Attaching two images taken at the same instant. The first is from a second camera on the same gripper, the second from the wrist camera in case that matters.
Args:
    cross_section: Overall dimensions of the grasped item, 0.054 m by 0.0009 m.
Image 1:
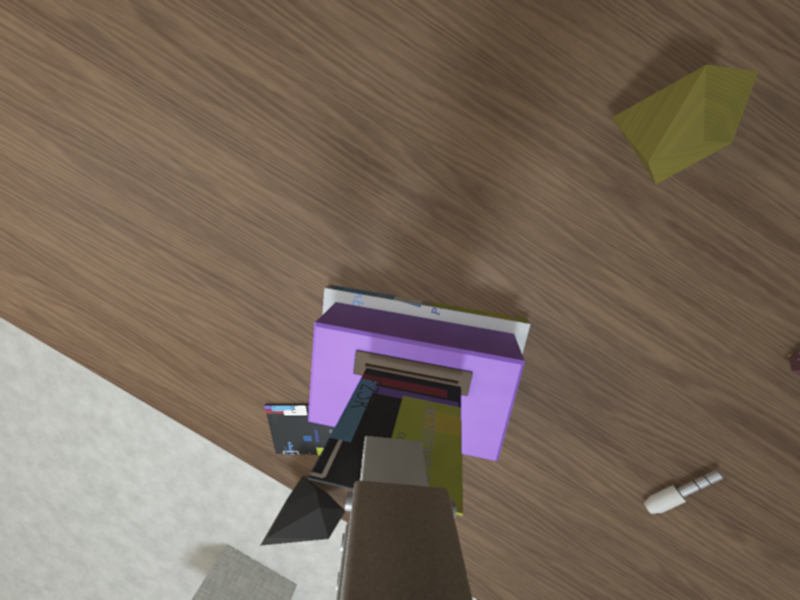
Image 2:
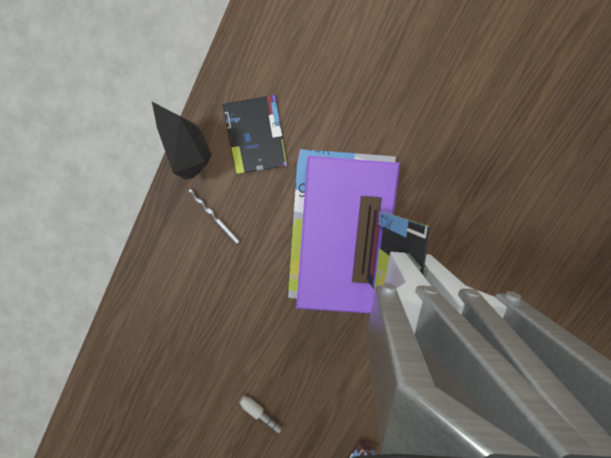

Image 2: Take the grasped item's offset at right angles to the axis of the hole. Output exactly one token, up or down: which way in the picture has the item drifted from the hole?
down
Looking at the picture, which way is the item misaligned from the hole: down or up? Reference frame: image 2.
Down
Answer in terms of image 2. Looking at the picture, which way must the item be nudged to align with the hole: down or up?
Up
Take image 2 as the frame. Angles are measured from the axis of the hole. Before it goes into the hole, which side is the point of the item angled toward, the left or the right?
It's angled toward the left.
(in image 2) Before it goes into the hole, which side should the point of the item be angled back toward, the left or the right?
It should be angled back toward the right.
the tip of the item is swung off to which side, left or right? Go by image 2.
left
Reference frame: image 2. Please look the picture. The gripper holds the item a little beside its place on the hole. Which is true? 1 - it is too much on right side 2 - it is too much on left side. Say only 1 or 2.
1
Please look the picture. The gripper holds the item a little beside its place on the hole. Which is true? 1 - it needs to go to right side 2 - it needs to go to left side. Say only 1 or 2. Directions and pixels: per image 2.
2
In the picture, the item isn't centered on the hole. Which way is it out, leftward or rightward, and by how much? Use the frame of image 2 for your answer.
Rightward, 1.7 mm
